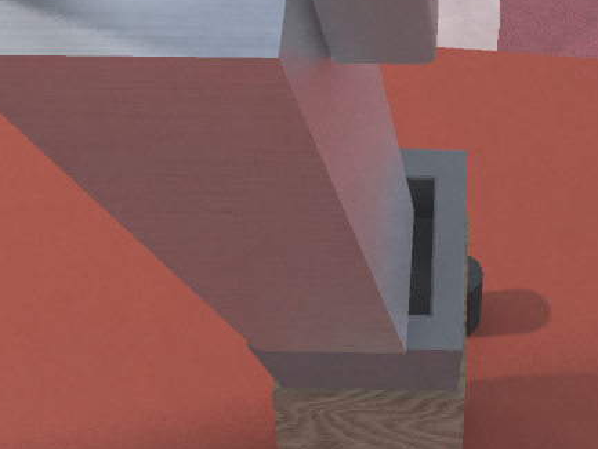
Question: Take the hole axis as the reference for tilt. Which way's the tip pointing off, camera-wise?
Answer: Toward the camera.

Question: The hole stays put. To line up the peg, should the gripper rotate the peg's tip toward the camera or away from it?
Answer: Rotate the tip 2° away from the camera.

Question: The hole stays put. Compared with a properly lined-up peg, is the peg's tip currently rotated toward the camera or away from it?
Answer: The tip is rotated 2° toward the camera.

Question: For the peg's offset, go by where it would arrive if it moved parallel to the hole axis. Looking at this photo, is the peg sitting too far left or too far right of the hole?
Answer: It's sitting too far left.

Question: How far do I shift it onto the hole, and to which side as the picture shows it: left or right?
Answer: 7 mm to the right

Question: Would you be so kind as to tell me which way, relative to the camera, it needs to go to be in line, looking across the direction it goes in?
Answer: Away from the camera

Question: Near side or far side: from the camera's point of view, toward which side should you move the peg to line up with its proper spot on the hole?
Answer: Far side

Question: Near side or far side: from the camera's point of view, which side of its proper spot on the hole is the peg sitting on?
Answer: Near side

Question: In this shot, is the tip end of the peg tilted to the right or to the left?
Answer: It's tilted to the right.

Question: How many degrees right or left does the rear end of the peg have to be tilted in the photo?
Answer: 3° right.

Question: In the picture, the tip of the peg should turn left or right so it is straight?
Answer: left
